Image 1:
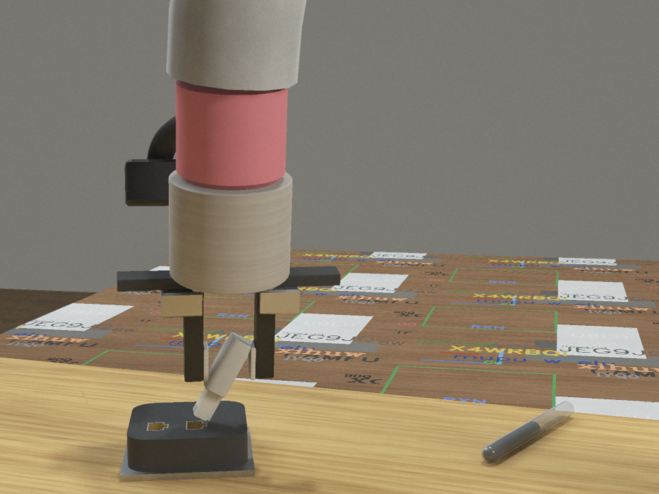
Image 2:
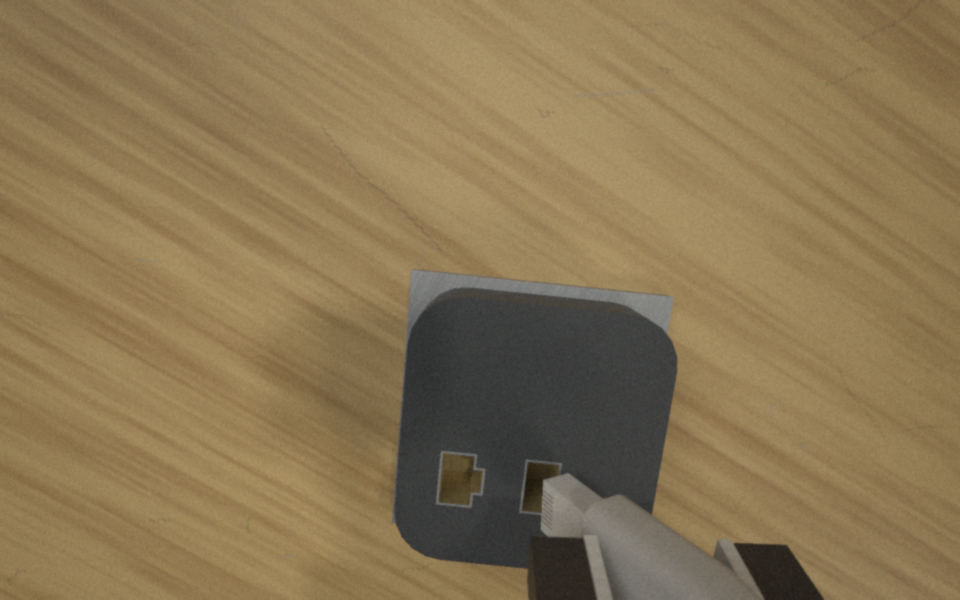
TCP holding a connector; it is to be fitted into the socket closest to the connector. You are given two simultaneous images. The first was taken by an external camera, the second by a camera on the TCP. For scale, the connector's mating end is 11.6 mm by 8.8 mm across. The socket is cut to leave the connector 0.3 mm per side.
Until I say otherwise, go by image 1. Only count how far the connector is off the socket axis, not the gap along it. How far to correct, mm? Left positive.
2 mm
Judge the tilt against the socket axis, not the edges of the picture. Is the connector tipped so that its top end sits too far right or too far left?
right
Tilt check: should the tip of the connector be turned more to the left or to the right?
right
